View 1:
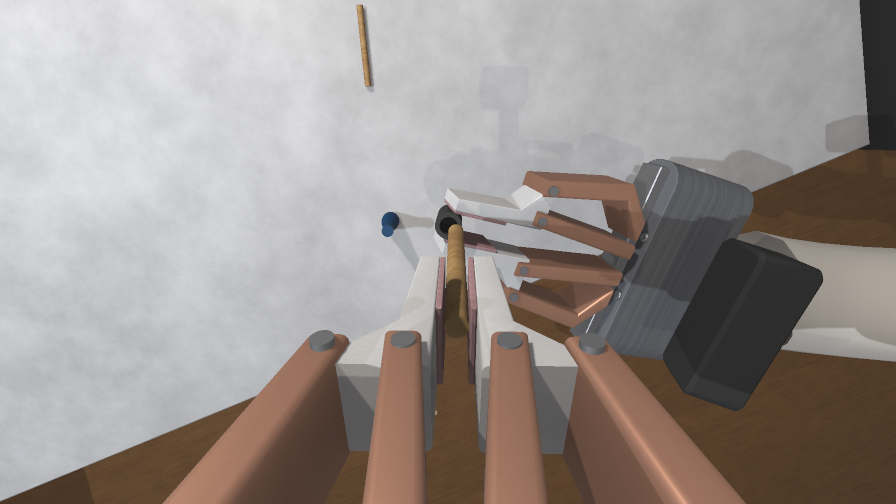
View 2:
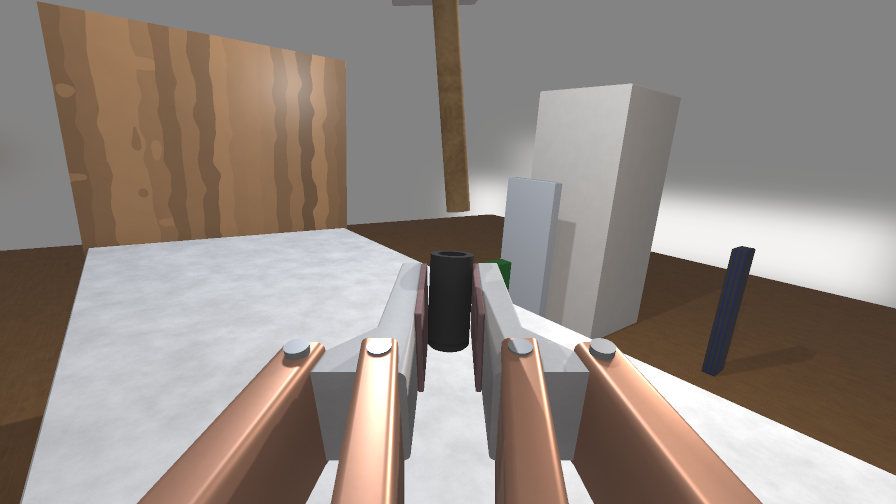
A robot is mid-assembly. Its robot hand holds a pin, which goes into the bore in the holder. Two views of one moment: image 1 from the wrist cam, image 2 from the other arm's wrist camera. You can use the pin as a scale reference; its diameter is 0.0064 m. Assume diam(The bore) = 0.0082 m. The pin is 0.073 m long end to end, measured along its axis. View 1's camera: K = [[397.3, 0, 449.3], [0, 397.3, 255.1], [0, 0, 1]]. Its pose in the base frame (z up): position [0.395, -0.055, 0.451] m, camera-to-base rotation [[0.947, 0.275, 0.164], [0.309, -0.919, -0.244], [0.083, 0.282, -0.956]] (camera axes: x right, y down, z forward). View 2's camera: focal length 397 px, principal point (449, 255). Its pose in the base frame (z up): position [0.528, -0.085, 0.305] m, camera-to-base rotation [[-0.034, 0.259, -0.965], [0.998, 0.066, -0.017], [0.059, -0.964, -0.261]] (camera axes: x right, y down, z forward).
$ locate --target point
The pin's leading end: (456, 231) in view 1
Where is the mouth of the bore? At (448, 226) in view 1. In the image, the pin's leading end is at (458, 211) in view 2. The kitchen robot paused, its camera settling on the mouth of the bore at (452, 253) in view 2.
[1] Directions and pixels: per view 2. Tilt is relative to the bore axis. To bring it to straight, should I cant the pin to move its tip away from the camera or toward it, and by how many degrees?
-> Tip toward the camera, 2°

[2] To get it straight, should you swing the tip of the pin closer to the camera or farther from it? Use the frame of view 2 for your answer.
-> closer

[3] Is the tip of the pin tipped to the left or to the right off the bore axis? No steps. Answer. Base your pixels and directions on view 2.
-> Right

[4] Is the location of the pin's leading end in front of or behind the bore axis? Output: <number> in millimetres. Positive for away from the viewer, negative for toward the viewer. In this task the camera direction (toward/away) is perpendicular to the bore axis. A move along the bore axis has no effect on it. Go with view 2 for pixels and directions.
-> -3
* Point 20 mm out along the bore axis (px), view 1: (447, 235)
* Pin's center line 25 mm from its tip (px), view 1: (456, 253)
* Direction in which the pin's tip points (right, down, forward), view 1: [0.01, -0.38, 0.92]
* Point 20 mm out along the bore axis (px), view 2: (455, 181)
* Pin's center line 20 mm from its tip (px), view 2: (453, 134)
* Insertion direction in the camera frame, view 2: [-0.05, 0.99, 0.16]
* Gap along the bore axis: 12 mm
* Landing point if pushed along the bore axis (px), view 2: (456, 255)
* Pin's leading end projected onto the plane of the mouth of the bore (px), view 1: (456, 225)
